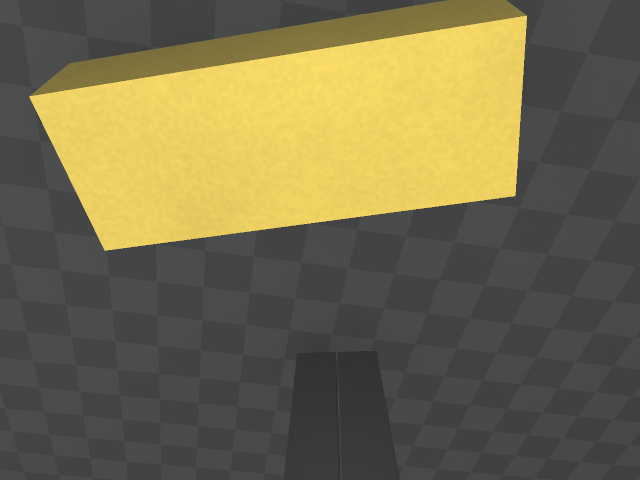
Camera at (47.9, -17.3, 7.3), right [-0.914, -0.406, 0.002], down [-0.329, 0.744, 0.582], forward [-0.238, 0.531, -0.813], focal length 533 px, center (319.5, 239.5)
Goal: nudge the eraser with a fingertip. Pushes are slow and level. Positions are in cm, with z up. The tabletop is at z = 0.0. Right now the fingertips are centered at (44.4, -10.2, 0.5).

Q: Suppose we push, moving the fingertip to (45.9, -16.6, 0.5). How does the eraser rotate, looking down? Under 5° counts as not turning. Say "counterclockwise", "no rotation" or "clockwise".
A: counterclockwise

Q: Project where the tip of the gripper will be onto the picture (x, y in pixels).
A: (452, 10)

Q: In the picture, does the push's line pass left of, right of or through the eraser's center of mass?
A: Right of it
